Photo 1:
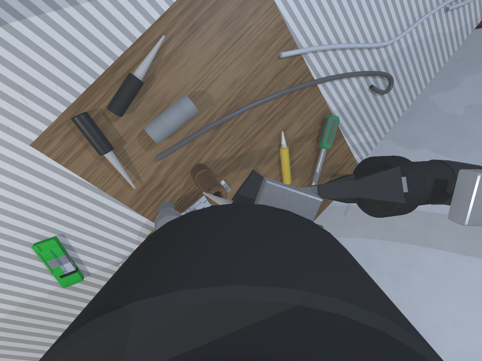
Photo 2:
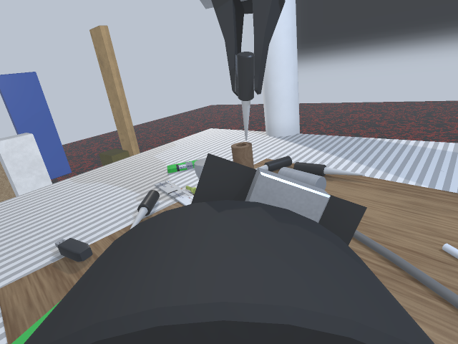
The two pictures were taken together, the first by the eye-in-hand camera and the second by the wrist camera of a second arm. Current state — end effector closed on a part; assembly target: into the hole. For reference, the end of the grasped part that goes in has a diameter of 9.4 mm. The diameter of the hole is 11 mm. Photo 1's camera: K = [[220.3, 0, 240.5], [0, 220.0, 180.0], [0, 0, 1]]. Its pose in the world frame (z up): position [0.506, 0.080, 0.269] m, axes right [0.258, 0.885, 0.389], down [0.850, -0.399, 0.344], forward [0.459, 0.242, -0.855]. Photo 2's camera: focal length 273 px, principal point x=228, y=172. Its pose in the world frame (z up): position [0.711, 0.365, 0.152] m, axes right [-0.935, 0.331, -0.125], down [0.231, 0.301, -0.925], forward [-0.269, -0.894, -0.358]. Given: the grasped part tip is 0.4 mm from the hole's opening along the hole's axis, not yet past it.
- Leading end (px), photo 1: x=203, y=192
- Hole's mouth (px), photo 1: x=217, y=196
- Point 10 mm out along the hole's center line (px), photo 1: x=220, y=200
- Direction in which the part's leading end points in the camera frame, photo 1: [-0.65, -0.23, 0.72]
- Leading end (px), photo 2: x=246, y=140
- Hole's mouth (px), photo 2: x=241, y=144
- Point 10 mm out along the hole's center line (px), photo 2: x=240, y=135
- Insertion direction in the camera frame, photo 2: [0.13, 0.93, 0.36]
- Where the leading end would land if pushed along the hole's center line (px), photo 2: x=246, y=140
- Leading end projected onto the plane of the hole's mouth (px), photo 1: x=203, y=192

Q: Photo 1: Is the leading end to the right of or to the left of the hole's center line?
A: Left

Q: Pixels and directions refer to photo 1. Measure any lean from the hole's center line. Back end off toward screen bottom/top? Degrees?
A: Toward screen top, 3.3°

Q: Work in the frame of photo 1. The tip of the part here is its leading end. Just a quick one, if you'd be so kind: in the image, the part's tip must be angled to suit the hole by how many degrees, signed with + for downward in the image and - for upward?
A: -3.3°

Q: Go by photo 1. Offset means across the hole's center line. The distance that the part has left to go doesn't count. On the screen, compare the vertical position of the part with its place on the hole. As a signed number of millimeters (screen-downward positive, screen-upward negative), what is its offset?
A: -7 mm

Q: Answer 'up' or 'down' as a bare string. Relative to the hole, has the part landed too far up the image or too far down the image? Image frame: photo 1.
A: up

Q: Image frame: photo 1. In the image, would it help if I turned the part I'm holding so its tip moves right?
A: Yes

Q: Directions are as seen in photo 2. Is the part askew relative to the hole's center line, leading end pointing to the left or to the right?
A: Left

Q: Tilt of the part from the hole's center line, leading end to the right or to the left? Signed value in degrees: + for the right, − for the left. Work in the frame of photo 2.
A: -4.7
